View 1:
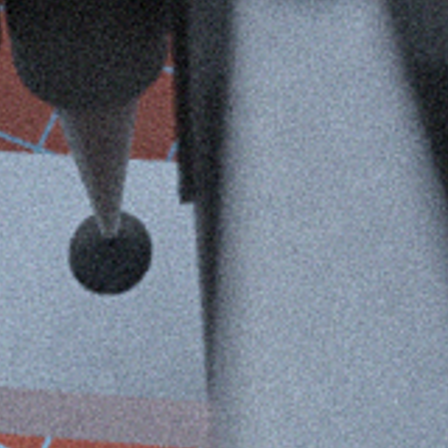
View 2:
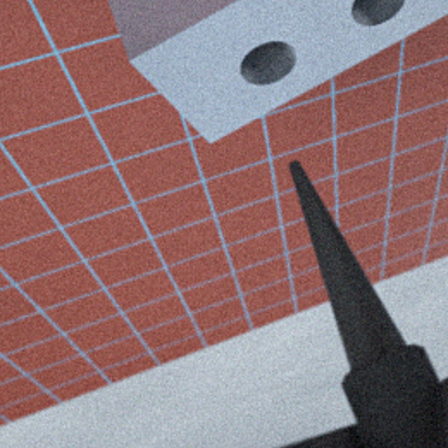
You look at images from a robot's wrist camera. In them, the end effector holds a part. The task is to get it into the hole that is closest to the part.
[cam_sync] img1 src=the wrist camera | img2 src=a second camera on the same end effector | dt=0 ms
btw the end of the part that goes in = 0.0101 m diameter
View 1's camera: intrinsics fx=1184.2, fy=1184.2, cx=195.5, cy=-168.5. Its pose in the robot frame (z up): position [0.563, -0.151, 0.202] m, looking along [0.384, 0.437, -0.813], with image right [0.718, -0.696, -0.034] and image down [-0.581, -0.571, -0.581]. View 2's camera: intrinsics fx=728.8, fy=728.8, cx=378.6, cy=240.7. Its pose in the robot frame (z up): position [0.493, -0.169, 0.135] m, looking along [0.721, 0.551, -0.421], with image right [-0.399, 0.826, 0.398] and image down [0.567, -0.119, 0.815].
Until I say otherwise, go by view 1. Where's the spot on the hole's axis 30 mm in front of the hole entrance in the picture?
(86, 175)
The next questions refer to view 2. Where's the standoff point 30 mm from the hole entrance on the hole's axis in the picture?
(325, 184)
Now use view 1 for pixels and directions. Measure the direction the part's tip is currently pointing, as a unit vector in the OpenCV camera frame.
[-0.01, 0.69, 0.72]
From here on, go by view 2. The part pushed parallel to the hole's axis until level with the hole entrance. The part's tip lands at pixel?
(245, 56)
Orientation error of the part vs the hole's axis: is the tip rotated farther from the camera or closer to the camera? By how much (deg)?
9° closer
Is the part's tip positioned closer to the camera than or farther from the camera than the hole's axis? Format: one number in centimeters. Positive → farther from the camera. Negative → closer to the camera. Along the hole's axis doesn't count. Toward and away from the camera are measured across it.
-0.45
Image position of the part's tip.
(293, 163)
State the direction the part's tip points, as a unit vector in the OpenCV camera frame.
[-0.40, -0.87, 0.28]
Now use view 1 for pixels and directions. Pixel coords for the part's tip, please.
(109, 230)
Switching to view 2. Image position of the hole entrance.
(268, 63)
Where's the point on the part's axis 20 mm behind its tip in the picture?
(338, 265)
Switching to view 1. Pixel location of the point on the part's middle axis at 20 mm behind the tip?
(100, 143)
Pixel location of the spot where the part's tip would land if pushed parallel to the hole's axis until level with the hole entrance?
(127, 290)
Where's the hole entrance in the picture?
(110, 251)
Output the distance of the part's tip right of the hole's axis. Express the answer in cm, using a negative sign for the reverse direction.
0.07
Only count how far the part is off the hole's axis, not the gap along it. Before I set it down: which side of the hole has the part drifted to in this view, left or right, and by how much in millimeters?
Right, 0.7 millimeters
